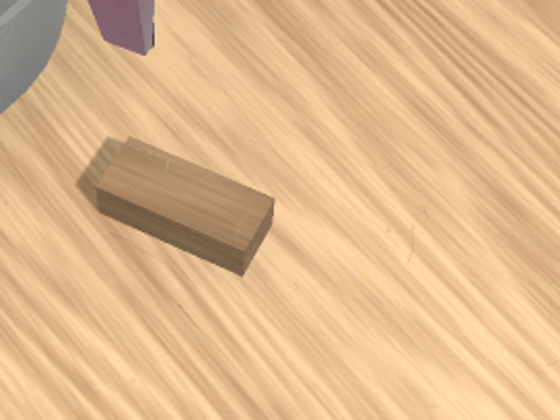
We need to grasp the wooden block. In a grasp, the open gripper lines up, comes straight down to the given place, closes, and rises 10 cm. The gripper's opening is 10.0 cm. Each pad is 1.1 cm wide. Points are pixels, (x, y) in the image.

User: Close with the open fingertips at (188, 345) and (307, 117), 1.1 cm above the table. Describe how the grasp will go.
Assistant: It's held firmly, and lifts cleanly.
